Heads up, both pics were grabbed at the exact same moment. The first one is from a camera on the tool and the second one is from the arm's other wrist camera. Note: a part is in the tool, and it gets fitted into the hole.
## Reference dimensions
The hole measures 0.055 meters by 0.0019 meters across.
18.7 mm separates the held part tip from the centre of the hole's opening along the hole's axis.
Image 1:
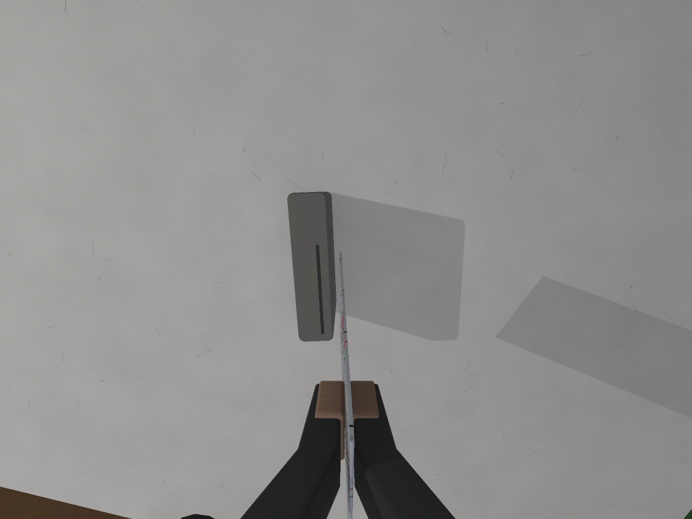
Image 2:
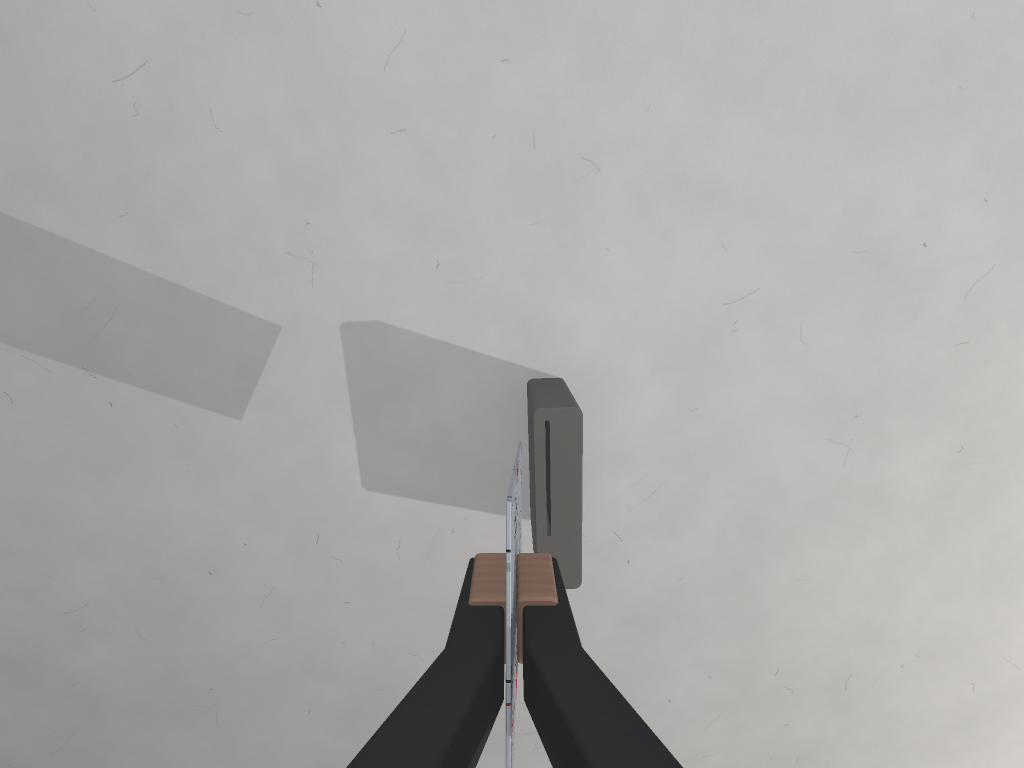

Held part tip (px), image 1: (340, 298)
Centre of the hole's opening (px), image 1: (320, 291)
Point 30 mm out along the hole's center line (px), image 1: (314, 312)
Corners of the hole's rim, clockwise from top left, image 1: (315, 245), (319, 245), (324, 333), (321, 333)
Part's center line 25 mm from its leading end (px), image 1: (342, 332)
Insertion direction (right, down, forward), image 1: [0.00, -0.23, 0.97]
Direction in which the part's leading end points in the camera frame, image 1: [-0.05, -0.48, 0.88]
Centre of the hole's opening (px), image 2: (548, 480)
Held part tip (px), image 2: (520, 510)
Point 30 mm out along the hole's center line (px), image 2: (555, 519)
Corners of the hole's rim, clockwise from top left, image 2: (545, 421), (549, 421), (551, 535), (547, 535)
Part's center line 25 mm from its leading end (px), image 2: (518, 533)
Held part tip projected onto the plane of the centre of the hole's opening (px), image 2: (519, 486)
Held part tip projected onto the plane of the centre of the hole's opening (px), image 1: (341, 286)
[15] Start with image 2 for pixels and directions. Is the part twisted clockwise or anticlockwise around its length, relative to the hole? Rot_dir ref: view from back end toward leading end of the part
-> Clockwise
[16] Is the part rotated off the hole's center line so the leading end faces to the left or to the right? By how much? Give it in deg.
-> Right, 1°
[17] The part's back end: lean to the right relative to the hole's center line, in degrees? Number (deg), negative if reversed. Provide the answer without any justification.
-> -1
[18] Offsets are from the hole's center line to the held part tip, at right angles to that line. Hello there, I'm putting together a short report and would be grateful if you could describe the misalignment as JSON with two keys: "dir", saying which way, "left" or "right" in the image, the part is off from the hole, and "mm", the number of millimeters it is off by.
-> {"dir": "left", "mm": 12.7}
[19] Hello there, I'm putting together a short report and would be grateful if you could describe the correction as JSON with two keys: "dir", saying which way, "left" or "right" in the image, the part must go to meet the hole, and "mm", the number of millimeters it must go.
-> {"dir": "right", "mm": 12.7}
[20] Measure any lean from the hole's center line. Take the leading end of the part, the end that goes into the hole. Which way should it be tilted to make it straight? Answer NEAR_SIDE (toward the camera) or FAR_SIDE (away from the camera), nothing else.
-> NEAR_SIDE
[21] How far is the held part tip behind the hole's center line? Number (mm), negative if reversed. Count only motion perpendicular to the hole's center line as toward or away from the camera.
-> 1.5
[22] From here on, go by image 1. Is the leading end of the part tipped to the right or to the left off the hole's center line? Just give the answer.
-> Left
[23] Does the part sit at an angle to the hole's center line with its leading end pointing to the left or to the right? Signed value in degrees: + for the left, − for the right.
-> 5
